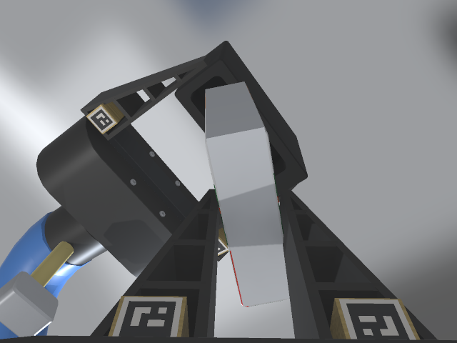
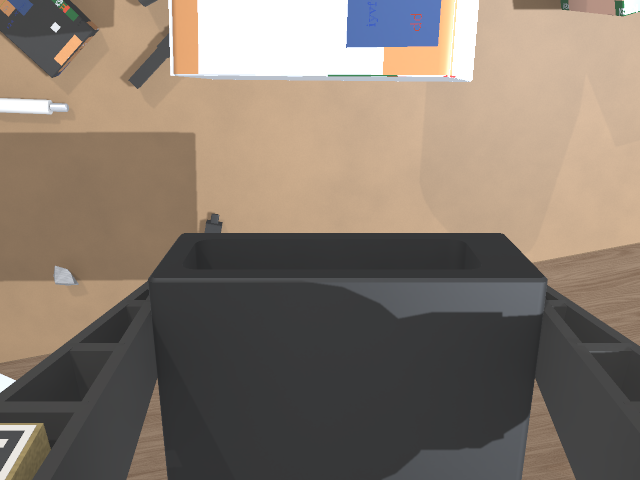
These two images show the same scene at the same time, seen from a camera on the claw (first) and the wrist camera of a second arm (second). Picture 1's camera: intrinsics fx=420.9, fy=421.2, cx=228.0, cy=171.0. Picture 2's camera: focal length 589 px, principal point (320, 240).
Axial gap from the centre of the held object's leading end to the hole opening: 48.7 mm
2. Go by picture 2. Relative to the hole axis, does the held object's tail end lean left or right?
Right
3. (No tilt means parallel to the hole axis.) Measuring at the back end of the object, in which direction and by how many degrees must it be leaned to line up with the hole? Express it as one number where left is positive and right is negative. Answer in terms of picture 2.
+2°
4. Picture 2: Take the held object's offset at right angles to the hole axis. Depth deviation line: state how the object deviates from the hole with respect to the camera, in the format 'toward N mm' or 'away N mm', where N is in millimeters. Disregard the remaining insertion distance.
away 2.9 mm
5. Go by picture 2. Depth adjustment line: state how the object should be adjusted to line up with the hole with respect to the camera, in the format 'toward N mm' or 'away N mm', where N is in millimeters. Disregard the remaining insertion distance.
toward 2.9 mm
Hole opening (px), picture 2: (331, 253)
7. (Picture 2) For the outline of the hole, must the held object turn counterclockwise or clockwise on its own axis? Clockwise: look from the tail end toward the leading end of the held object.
Counterclockwise
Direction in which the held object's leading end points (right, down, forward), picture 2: [-0.03, 0.97, 0.22]
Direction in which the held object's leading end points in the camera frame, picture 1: [-0.05, -0.40, 0.92]
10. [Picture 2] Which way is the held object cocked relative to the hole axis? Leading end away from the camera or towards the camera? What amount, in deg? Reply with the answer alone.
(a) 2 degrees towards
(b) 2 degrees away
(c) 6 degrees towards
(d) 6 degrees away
c
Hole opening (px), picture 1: (240, 133)
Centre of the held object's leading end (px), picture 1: (238, 153)
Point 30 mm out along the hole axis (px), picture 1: (239, 149)
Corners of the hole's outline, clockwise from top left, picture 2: (197, 239), (463, 239), (485, 269), (178, 269)
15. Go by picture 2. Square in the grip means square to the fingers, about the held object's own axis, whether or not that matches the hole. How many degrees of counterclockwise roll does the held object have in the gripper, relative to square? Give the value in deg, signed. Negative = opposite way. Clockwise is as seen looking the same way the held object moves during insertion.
11
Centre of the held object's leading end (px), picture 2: (315, 78)
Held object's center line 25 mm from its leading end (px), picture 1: (241, 170)
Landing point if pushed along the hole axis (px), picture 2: (315, 249)
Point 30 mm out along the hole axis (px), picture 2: (332, 149)
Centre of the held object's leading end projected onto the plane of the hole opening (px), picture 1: (239, 125)
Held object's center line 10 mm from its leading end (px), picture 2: (316, 39)
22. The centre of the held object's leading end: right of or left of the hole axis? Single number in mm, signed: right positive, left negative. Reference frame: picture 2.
-4.6
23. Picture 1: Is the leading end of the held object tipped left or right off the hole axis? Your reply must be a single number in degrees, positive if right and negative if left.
-5
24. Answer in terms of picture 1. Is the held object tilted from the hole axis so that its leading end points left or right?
Left
